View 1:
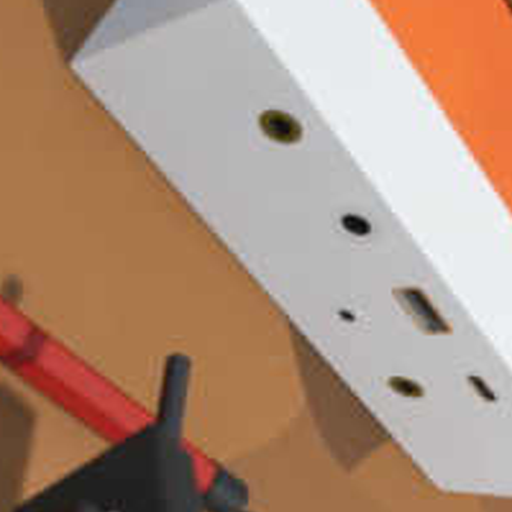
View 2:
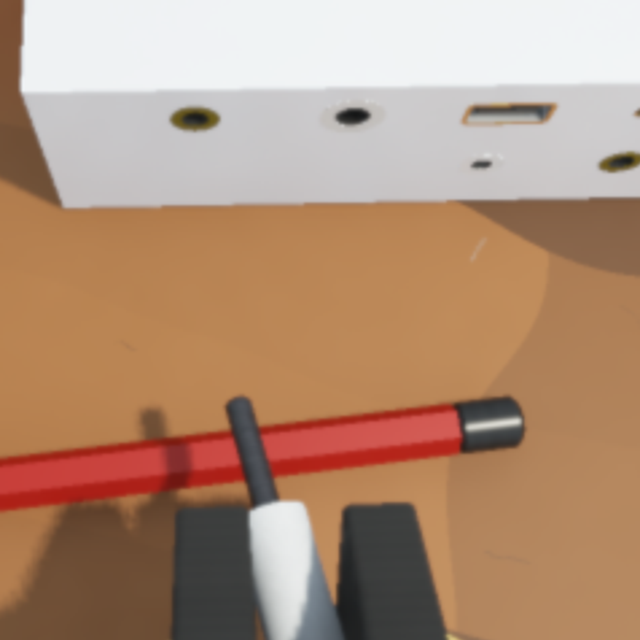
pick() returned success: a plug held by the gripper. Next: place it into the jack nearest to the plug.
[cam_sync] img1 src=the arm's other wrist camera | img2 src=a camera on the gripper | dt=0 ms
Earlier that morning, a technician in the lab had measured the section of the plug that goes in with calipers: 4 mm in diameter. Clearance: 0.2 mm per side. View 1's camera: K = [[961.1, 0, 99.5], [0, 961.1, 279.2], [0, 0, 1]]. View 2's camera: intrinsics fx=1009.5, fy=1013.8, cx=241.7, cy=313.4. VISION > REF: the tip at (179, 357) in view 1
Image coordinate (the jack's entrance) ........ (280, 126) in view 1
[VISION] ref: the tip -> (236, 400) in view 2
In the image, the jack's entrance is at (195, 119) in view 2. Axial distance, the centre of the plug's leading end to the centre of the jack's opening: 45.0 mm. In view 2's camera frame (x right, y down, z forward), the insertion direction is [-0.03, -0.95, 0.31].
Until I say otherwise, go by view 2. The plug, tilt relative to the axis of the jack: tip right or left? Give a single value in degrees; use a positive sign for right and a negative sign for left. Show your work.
Tip at (236, 400)
30 mm back along its center line: (294, 602)
If it were straight, that would be at (242, 616)
The difference has a component of 49.6 px right
At about 7.49 px/mm, that's 49.6 / 7.49 = 6.6 mm
Its rear end leans asin(6.6 / 30) = 13° that way, so its tip points left
Answer: -13
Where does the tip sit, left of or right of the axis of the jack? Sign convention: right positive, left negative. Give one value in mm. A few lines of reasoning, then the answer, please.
Tip at (236, 400), jack at (195, 119)
Gap along the axis ≈ 45.0 mm
Pushed straight in, it lands at (229, 122)
Its miss has a component of 34.0 px right
Scale that way ≈ 6.32 px/mm
Offset = 34.0 / 6.32 = 5.4 mm
Answer: 5.4
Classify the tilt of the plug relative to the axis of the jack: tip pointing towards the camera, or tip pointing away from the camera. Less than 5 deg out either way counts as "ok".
Away
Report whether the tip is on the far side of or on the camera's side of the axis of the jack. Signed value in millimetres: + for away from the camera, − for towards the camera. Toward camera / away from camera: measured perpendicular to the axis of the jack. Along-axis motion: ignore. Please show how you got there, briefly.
View 2: tip at (236, 400), jack at (195, 119)
View 1: tip at (179, 357), jack at (280, 126)
Let g be the gap along the axis, d the offset away from view 2's camera, and s the offset to the right in view 2
s ≈ 5.4 mm
In view 2 it looks 40.0 mm out along the axis: 0.88 g + 0.48 d - 0.01 s = 40.0
In view 1 it looks 3.7 mm across the axis (right is positive): -0.56 d + 0.83 s = 3.7
Solving: g = 44.8 mm, d = 1.4 mm
Answer: 1.4
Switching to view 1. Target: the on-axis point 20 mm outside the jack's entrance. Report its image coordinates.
(232, 212)
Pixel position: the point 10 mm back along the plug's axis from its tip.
(169, 417)
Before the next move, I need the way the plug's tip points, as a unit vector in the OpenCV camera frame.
[0.18, -0.85, 0.49]
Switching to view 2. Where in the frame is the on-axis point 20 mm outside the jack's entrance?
(197, 237)
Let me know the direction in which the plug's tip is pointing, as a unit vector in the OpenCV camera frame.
[-0.25, -0.84, 0.49]
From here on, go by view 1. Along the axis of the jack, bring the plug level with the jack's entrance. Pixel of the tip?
(291, 150)
